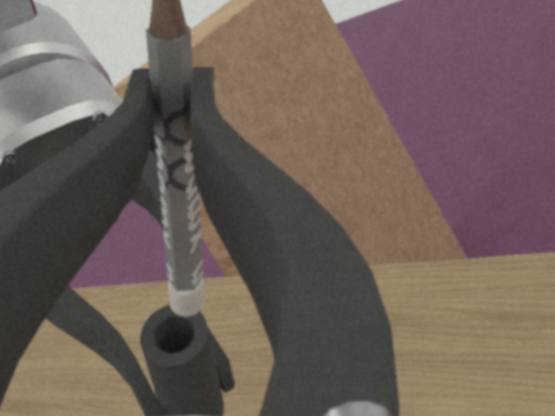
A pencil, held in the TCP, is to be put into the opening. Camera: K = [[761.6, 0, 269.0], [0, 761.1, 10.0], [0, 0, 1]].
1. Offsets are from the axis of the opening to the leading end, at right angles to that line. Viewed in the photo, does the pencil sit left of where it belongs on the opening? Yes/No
No
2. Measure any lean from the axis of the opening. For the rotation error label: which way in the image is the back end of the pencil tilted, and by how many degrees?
Right, 5.5°
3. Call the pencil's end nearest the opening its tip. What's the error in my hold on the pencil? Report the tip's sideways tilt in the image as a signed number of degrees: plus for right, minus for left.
-5.5°
